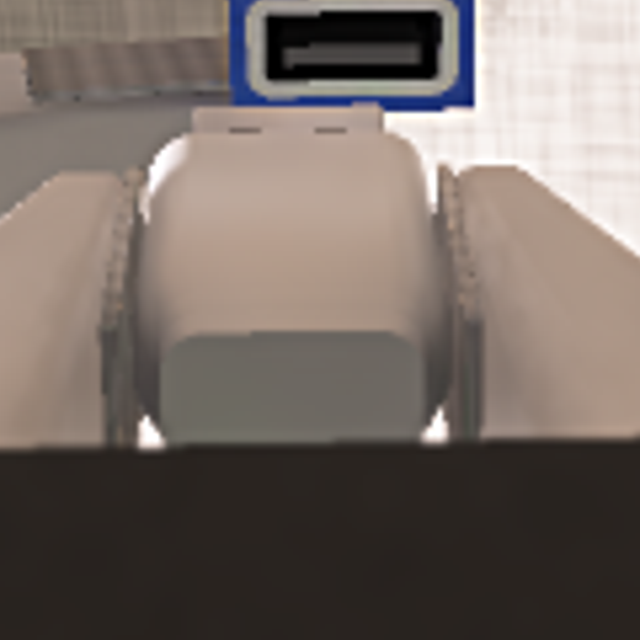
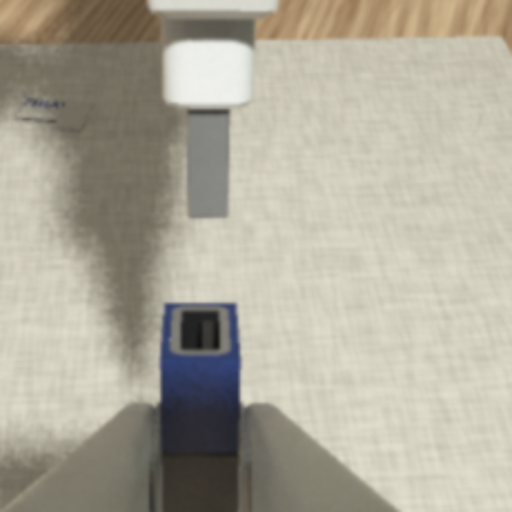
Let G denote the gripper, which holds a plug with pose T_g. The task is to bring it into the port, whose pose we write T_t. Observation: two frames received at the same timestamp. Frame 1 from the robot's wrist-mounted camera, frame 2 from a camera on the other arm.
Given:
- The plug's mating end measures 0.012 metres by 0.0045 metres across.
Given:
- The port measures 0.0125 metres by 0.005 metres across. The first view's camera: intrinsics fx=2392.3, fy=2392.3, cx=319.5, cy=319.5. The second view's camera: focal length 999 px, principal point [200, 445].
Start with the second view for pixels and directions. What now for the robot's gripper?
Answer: Shift the plug 0.8 mm left and 4.6 mm farther from the camera. Then guide it straight in.
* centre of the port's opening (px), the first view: [352, 45]
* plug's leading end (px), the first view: [288, 138]
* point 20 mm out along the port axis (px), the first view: [361, 135]
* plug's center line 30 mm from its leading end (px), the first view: [291, 322]
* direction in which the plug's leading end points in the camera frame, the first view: [-0.02, -0.39, 0.92]
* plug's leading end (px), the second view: [207, 202]
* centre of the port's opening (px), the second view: [200, 329]
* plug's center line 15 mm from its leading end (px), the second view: [208, 63]
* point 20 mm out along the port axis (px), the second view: [200, 172]
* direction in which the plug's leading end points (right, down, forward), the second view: [0.00, 0.86, 0.51]
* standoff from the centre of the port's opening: 17.9 mm
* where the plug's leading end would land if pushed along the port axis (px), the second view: [207, 344]
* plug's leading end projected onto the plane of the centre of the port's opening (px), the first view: [286, 58]
